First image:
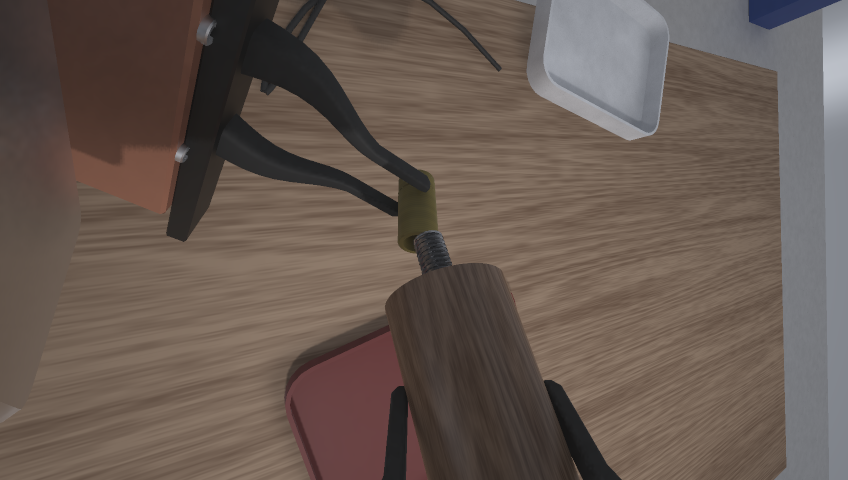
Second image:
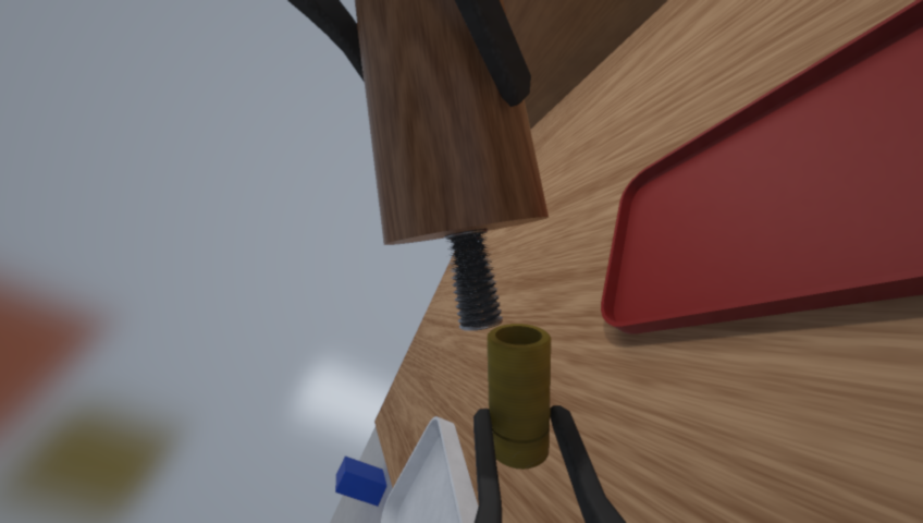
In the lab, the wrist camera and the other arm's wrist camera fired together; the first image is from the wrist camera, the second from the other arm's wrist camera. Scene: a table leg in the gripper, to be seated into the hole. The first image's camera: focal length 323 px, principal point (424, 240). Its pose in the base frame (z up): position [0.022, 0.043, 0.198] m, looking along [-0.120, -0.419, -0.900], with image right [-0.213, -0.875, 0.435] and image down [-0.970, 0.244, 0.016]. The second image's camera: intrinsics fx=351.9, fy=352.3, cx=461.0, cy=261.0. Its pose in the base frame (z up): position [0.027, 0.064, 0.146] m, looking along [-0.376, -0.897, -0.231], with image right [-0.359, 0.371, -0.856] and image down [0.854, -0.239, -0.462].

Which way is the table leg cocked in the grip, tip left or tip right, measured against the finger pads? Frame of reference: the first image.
left
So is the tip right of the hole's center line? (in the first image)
yes
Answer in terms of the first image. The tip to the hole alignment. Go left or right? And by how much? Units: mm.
left, 2.6 mm
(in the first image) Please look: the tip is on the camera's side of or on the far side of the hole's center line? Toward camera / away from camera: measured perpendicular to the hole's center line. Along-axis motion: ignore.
camera's side
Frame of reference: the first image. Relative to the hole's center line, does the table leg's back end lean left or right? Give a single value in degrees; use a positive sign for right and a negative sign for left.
12
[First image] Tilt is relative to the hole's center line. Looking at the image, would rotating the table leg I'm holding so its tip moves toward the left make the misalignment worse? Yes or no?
Yes
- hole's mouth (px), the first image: (418, 243)
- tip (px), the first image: (427, 238)
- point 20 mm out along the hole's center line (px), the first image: (420, 311)
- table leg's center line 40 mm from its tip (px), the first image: (479, 406)
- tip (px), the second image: (481, 324)
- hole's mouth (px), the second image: (518, 334)
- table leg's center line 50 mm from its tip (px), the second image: (433, 35)
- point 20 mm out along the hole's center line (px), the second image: (518, 225)
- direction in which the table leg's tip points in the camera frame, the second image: [0.16, 0.99, 0.04]
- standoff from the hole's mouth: 3.1 mm
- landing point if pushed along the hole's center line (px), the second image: (481, 341)
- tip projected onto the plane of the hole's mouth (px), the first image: (427, 228)
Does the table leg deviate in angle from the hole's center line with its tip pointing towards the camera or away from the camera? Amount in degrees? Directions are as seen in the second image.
towards, 9°
